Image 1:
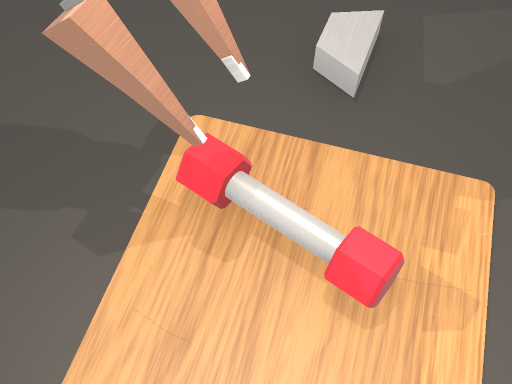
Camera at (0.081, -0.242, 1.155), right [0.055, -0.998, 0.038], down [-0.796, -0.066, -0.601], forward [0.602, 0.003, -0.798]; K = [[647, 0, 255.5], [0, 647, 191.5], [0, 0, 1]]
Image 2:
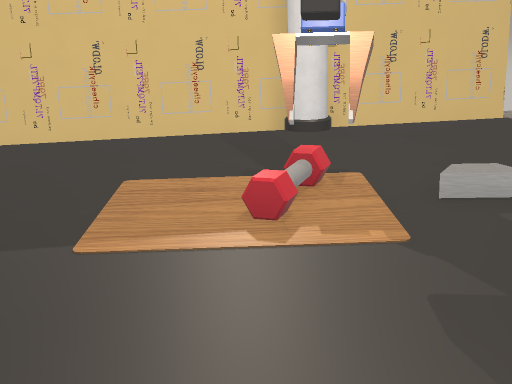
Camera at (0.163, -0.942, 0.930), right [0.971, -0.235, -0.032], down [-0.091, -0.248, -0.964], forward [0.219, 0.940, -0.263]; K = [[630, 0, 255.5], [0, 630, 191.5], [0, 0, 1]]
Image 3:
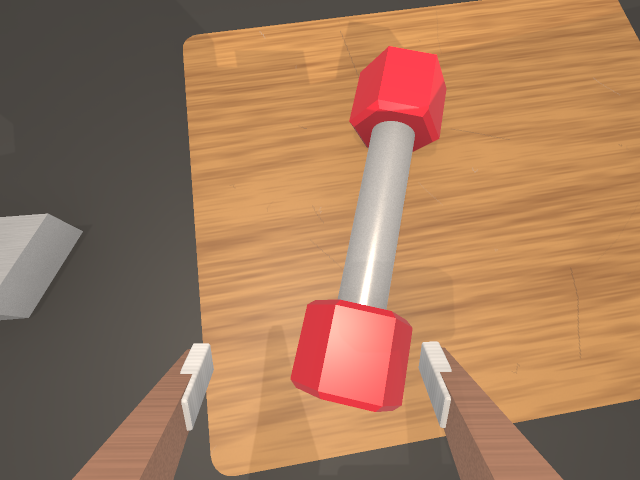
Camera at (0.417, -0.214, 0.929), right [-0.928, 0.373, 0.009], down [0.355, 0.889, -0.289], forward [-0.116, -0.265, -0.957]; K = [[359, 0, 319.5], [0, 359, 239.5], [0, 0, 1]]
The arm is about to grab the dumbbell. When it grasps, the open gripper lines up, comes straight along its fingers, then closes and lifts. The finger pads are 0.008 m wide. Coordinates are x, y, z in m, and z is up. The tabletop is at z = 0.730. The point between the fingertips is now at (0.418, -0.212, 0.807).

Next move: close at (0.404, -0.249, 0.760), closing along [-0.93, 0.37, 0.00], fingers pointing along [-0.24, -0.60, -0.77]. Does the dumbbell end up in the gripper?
No
